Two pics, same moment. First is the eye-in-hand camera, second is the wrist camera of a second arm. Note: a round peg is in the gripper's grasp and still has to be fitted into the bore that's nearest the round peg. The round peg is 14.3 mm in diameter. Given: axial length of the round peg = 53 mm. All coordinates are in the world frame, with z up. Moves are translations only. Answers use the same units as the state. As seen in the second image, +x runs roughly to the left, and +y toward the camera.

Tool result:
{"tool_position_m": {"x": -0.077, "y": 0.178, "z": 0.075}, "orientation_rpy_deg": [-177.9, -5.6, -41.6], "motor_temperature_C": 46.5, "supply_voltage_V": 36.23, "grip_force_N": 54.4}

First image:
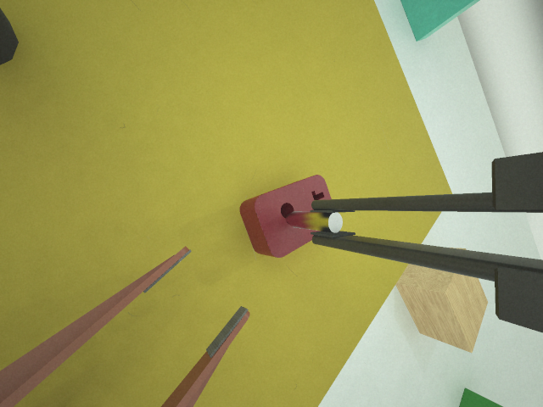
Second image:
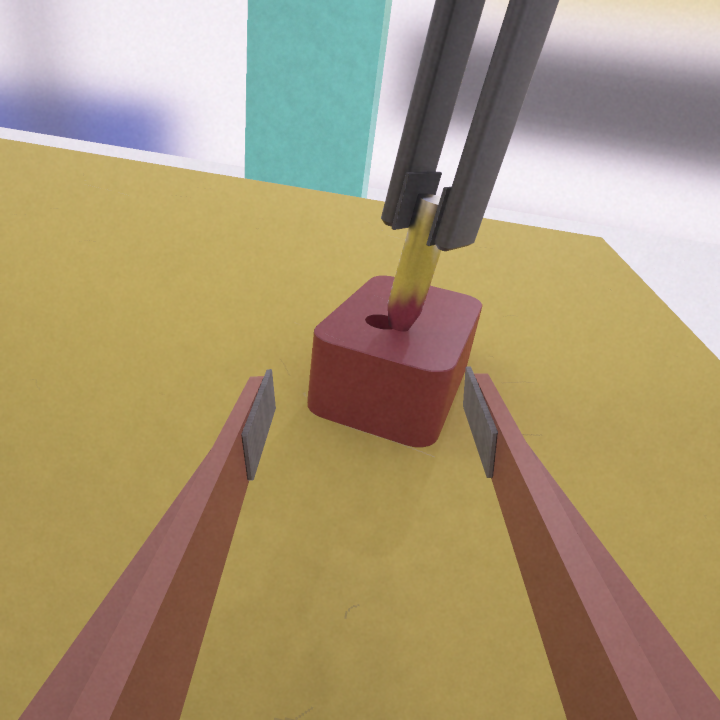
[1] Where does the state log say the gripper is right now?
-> {"x": -0.077, "y": 0.178, "z": 0.075}
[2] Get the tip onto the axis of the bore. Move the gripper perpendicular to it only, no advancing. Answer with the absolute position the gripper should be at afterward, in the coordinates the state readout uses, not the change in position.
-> {"x": -0.070, "y": 0.174, "z": 0.075}
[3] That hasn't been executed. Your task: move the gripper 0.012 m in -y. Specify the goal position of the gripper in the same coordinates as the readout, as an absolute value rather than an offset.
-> {"x": -0.077, "y": 0.166, "z": 0.075}
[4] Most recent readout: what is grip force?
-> 54.4 N
